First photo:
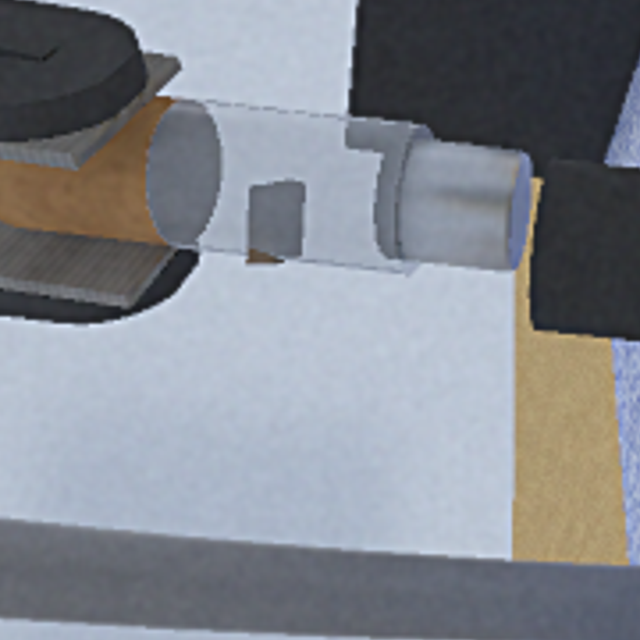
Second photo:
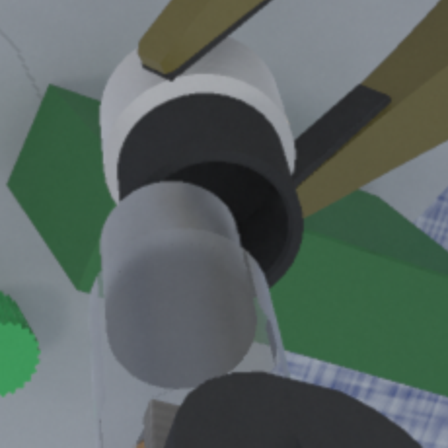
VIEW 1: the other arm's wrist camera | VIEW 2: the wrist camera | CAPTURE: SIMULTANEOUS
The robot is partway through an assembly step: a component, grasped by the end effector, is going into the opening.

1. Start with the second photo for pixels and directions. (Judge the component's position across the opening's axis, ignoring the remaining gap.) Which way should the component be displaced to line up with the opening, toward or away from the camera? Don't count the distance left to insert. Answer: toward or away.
away
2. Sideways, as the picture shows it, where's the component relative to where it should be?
Too far left
